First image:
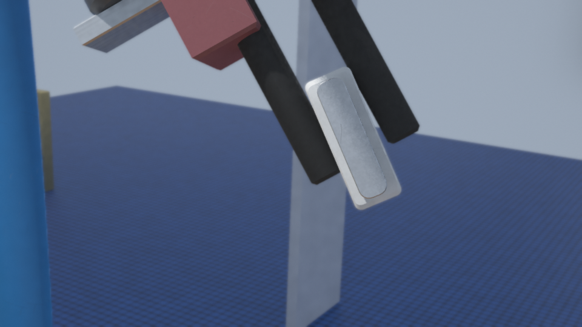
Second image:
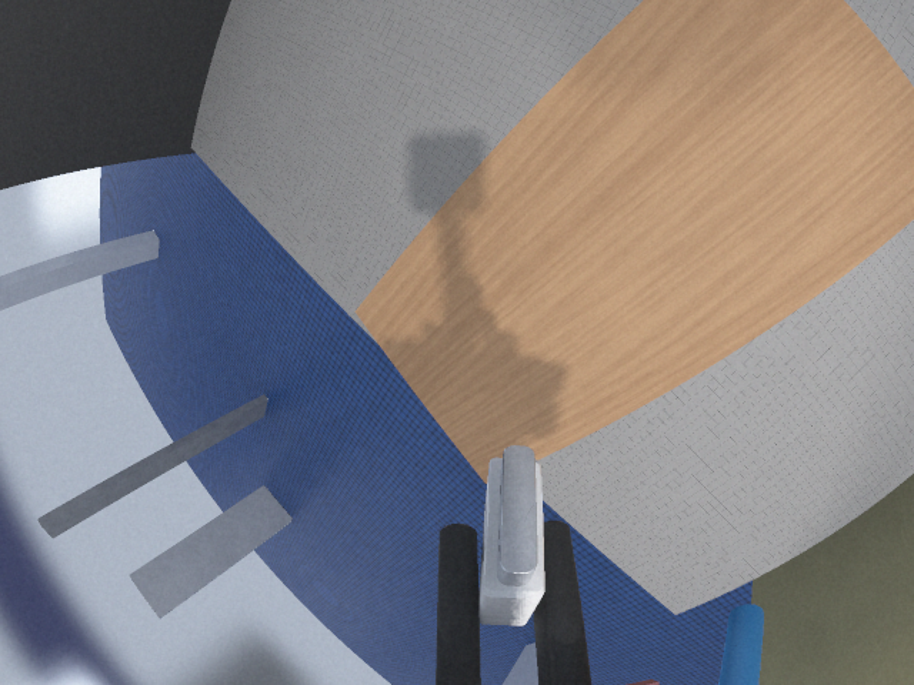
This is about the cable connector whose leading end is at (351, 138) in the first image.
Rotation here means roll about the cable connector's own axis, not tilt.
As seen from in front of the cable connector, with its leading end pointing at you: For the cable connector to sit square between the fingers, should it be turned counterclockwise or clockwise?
Counterclockwise
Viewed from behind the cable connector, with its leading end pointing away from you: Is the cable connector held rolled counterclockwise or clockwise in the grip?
Counterclockwise
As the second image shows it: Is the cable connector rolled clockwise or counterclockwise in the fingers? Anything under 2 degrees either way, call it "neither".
Clockwise
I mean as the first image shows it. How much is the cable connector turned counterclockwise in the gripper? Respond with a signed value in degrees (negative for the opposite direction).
-5
